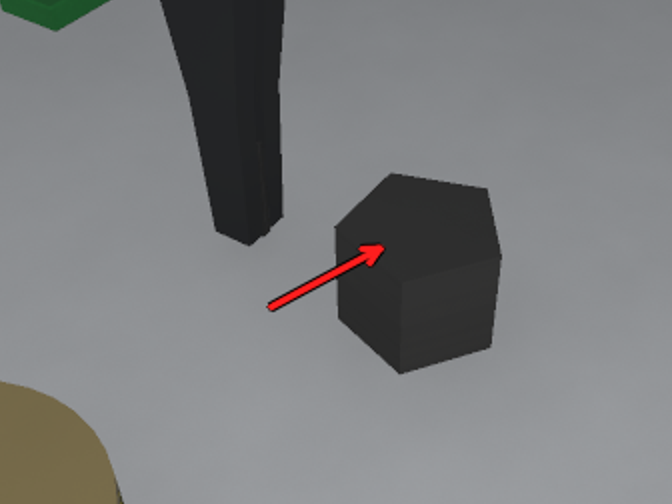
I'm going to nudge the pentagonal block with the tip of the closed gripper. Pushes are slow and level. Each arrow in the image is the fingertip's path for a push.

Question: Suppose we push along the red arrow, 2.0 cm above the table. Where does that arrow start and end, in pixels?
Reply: From (271, 307) to (379, 248)

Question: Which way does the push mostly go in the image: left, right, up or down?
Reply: right

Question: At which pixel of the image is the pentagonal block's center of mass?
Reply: (421, 271)

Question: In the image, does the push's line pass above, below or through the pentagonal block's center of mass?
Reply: Above it

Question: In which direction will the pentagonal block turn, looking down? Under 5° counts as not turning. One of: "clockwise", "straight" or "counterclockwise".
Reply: clockwise
